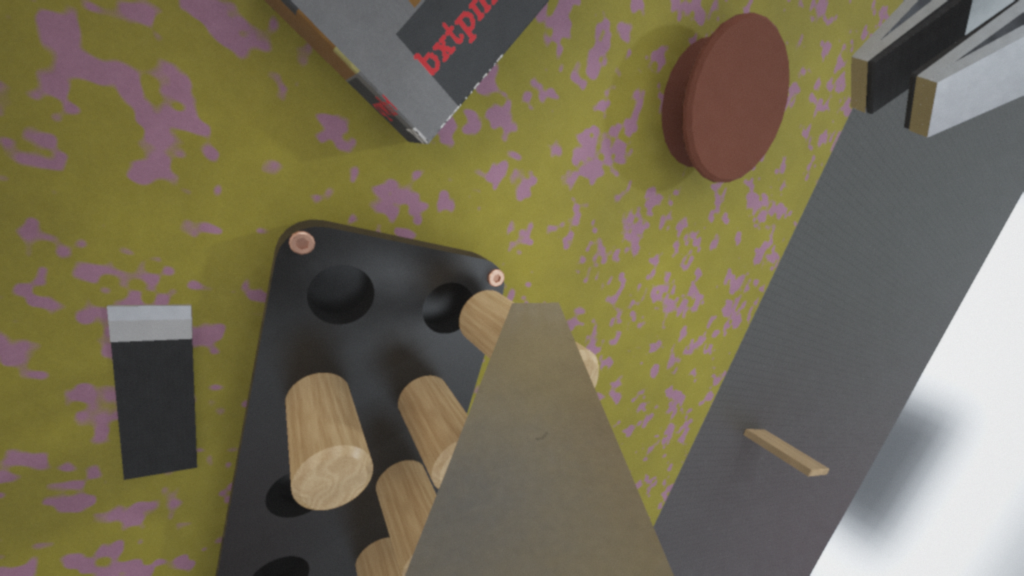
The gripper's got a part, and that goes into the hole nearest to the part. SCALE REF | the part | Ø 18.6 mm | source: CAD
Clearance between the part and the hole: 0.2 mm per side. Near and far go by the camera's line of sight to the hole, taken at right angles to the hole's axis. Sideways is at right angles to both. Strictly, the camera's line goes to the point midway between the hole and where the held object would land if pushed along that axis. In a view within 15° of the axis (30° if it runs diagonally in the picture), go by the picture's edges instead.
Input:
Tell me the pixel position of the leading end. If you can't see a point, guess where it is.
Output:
(481, 314)
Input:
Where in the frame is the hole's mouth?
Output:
(449, 308)
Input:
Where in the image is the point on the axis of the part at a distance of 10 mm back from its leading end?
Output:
(497, 326)
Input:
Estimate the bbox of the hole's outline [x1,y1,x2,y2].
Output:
[422, 282, 474, 333]
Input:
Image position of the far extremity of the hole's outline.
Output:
(466, 323)
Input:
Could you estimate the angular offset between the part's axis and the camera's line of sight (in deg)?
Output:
40
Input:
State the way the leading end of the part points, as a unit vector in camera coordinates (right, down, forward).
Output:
[-0.57, -0.34, 0.75]
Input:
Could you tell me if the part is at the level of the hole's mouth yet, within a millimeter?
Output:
No
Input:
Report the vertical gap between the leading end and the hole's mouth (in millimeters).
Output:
8.4
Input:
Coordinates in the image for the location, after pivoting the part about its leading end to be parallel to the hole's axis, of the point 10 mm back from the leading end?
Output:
(494, 325)
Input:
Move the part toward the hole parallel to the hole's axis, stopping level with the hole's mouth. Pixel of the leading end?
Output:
(471, 305)
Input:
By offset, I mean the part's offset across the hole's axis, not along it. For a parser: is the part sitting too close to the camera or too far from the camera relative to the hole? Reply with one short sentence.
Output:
It is too far from the camera.
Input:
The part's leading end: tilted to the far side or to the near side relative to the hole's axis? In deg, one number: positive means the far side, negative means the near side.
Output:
-6
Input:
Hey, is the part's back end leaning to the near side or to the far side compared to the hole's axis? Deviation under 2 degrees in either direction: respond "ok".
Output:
Far side
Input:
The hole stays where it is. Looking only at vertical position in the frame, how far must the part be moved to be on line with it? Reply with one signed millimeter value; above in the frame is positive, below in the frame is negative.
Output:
-6.0 mm
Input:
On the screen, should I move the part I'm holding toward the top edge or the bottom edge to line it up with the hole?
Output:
bottom
